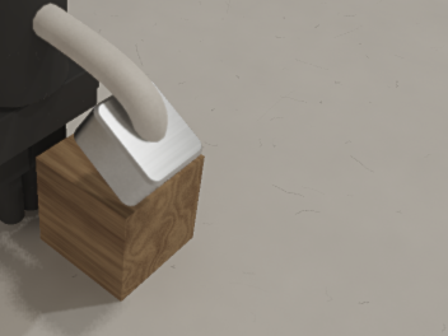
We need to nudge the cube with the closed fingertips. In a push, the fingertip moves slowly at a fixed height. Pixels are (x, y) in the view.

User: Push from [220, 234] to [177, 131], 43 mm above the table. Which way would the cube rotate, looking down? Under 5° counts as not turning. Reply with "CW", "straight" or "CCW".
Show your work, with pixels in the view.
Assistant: In the view, it goes mostly up.
The center of mass is at [118, 199]. Projected to the push's height, it's at [119, 177].
The push's line passes right of the center of mass.
Pushing up, right of the center of mass, turns it counterclockwise.
Answer: CCW
